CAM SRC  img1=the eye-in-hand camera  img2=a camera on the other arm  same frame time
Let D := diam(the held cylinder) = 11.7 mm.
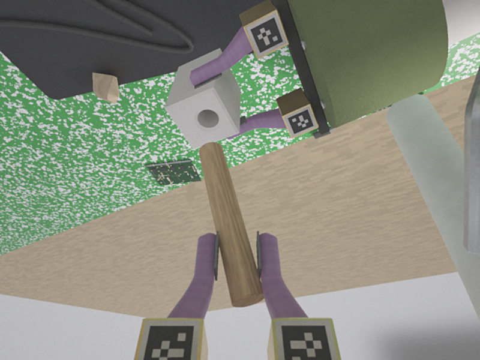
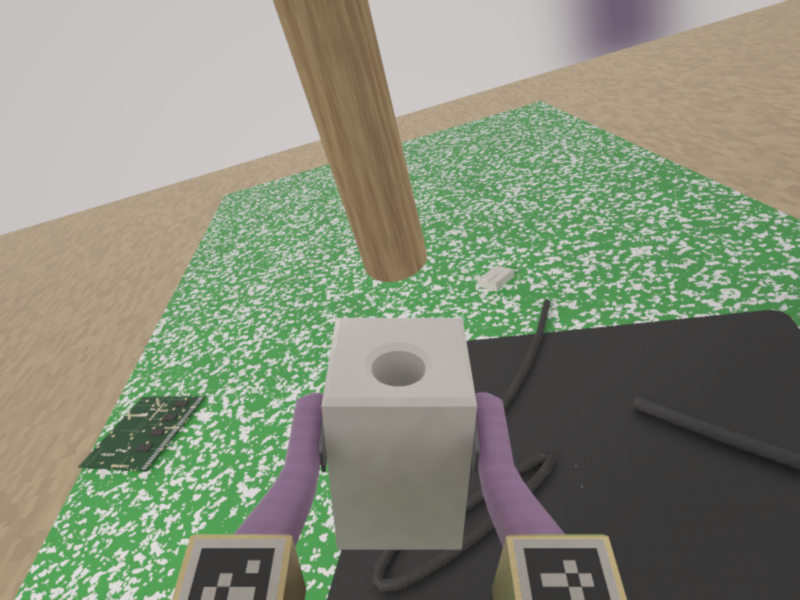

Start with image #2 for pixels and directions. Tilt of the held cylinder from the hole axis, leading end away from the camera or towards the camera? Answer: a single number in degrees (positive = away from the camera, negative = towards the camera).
10
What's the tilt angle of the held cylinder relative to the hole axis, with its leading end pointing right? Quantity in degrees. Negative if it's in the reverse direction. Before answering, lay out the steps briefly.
Leading end at [395, 259]
30 mm back along its center line: [351, 105]
If it were straight, that would be at [395, 88]
The difference has a component of 42.8 px left
At about 6.72 px/mm, that's 42.8 / 6.72 = 6.4 mm
Its back end leans asin(6.4 / 30) = 12° that way, so its leading end points right
=> 12
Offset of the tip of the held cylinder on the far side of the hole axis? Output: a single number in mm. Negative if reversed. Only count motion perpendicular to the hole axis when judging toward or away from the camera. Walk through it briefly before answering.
Image #2: leading end at [395, 259], hole at [398, 363]
Image #1: leading end at [210, 150], hole at [207, 120]
Let g be the gap along the axis, d the offset away from image #2's camera, and s the offset to the right in image #2
s ≈ -0.5 mm
In image #2 it looks 18.7 mm out along the axis: 0.76 g + 0.65 d = 18.7
In image #1 it looks 3.7 mm across the axis (right is positive): -0.81 d - 0.59 s = 3.7
Solving: g = 28.2 mm, d = -4.2 mm
=> -4.2
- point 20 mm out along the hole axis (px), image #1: [204, 142]
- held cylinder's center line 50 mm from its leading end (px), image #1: [233, 241]
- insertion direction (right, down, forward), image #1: [0.02, -0.69, 0.73]
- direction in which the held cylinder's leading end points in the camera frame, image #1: [-0.23, -0.75, 0.62]
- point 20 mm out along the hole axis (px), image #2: [398, 285]
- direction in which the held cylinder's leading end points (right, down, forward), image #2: [0.21, 0.70, 0.68]
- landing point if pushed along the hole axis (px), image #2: [396, 376]
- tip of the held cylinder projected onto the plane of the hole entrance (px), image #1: [215, 118]
